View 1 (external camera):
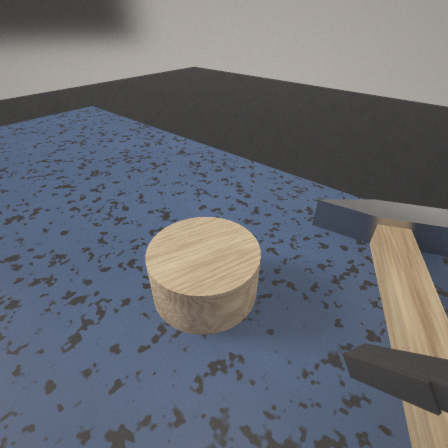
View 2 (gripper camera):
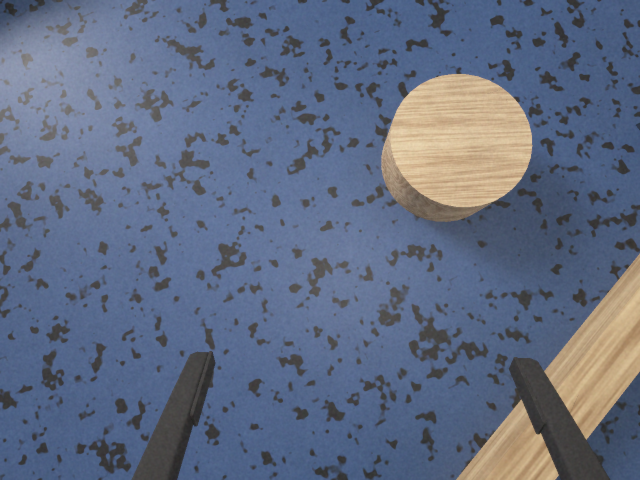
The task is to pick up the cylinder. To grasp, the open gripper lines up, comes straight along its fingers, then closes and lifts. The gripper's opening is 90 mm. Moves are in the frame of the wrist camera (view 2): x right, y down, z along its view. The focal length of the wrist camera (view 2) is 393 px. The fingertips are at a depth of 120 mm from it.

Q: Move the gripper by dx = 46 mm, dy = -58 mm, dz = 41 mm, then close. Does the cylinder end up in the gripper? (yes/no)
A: no
